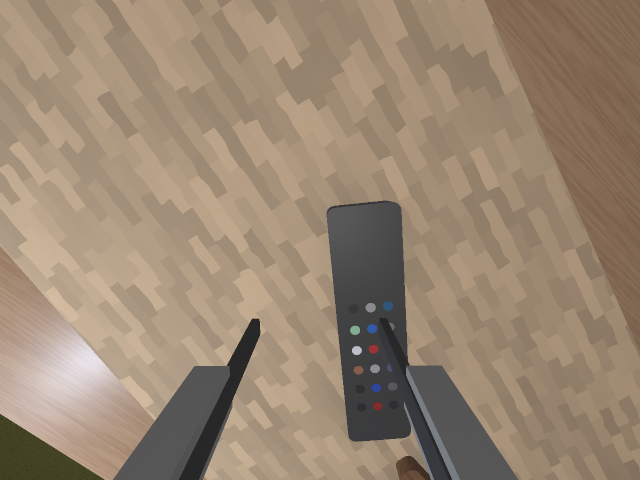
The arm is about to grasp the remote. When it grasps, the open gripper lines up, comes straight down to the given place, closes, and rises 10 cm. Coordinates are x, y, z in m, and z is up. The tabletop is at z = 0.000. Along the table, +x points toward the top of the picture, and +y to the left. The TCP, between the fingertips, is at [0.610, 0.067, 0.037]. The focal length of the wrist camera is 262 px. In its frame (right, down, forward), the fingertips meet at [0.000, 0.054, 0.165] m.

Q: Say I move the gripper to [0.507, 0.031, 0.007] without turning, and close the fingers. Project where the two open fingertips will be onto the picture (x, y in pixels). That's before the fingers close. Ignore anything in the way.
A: [317, 421] and [408, 421]

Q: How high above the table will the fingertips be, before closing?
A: 0.007 m

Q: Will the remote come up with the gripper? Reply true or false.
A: true

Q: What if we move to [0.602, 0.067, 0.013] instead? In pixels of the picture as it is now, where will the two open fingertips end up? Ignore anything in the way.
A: [268, 318] and [370, 318]

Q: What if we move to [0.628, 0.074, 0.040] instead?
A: [245, 301] and [368, 301]
